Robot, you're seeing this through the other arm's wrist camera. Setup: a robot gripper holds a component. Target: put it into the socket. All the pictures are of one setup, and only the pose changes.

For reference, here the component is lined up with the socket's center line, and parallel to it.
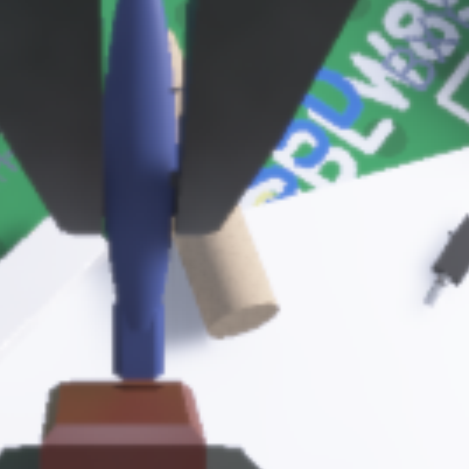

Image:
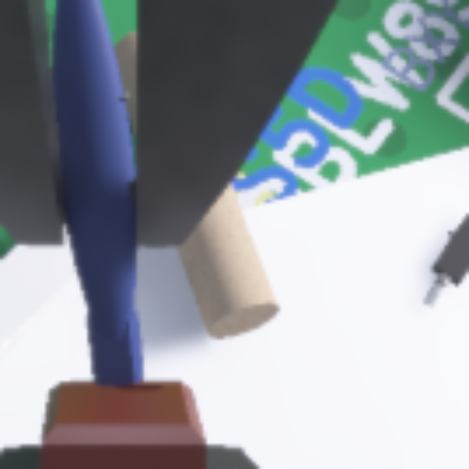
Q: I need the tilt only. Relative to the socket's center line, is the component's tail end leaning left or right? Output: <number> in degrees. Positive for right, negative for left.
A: -5
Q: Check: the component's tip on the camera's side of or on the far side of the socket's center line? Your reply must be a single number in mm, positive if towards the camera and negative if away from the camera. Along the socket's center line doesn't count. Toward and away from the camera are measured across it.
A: 0.4
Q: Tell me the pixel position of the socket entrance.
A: (138, 387)
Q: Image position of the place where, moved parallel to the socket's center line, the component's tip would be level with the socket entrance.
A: (118, 388)

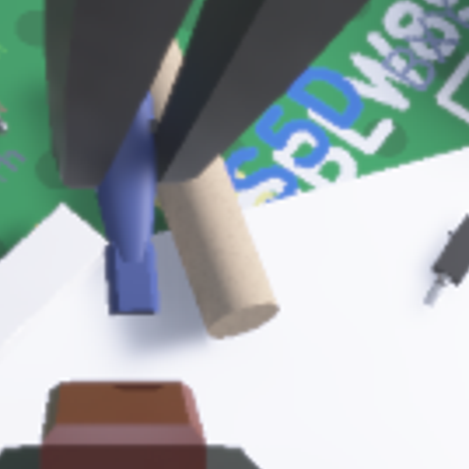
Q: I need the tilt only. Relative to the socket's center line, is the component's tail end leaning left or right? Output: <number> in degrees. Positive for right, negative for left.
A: -5
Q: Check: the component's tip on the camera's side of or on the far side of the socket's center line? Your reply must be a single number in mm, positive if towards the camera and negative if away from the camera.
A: -1.6
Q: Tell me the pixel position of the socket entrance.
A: (138, 387)
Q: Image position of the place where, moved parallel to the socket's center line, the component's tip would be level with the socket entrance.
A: (135, 384)

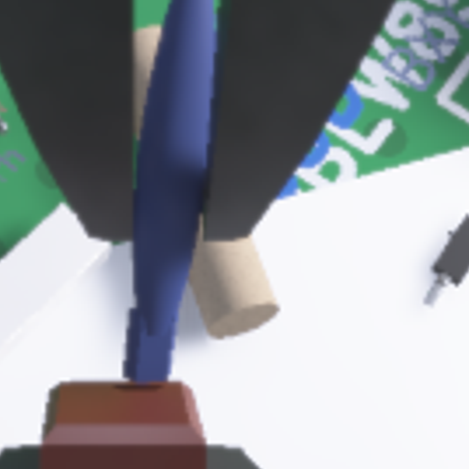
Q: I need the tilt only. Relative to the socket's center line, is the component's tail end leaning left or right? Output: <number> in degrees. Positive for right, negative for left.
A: 6
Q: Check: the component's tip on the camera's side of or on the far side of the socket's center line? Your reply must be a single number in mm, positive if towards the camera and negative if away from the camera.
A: -0.2
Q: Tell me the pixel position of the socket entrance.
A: (138, 387)
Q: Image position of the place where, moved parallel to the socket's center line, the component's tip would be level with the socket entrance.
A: (148, 387)
